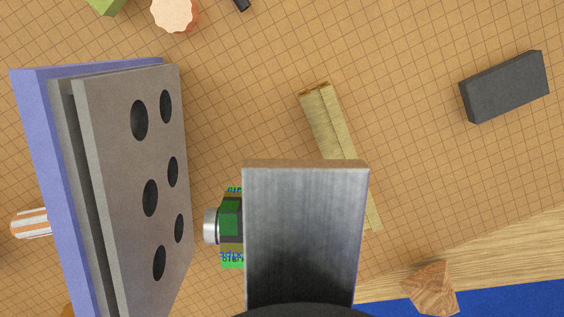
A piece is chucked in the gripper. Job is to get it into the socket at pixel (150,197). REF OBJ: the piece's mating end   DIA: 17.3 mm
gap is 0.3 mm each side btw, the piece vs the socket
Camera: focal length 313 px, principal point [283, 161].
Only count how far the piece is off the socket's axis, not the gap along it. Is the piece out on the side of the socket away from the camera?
No

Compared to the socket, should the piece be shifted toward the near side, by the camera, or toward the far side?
Toward the far side, 2.8 mm.

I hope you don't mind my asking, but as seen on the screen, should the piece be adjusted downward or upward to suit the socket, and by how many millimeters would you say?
Upward, 12.1 mm

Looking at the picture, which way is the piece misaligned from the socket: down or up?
Down

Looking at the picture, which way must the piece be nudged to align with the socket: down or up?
Up
